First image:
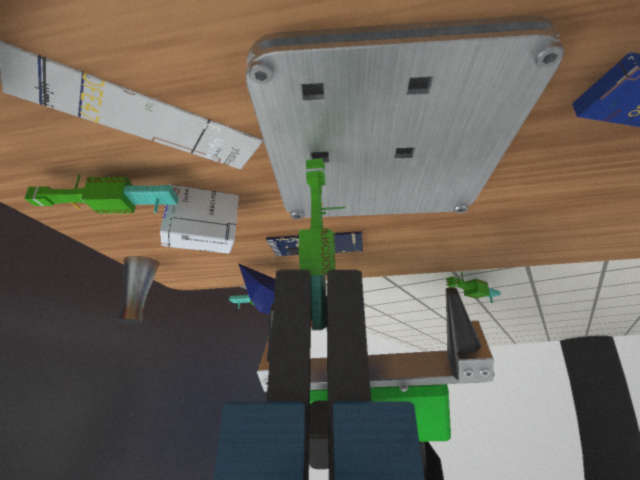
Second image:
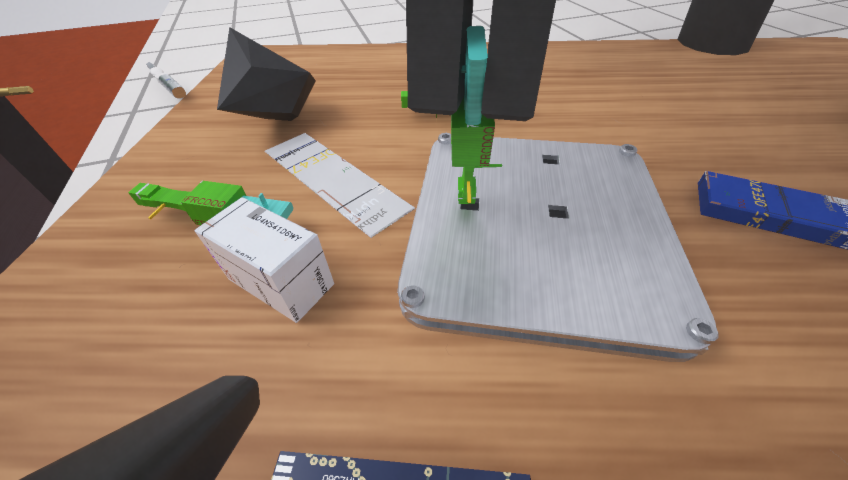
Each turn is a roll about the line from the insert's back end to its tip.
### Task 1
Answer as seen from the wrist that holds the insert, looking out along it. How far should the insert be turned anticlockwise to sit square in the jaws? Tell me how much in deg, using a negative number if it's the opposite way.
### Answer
-11.1
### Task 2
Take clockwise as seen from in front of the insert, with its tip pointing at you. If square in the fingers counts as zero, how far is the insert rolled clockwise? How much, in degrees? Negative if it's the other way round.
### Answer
11.1
